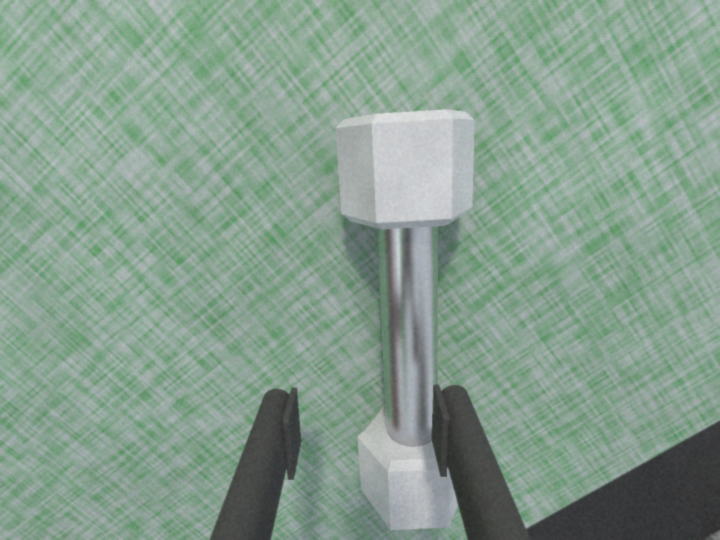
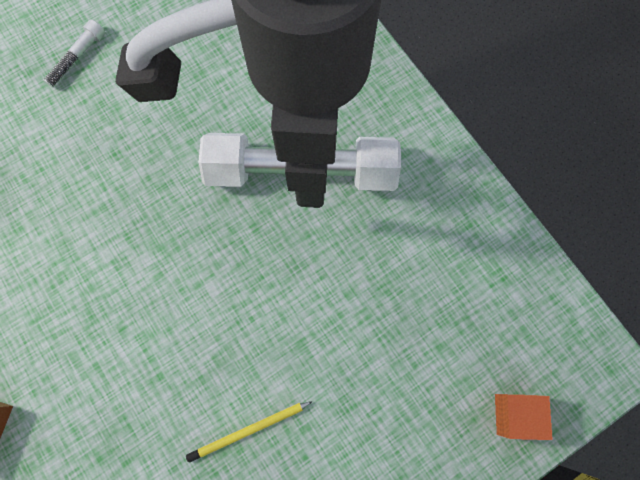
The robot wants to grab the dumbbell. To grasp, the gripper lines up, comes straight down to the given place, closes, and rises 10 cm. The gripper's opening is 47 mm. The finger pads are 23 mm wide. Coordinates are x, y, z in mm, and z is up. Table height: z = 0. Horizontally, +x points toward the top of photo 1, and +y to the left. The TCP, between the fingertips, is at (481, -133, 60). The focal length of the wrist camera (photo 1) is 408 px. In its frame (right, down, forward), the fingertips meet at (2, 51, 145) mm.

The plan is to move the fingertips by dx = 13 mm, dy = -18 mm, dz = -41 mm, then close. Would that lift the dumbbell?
Yes.
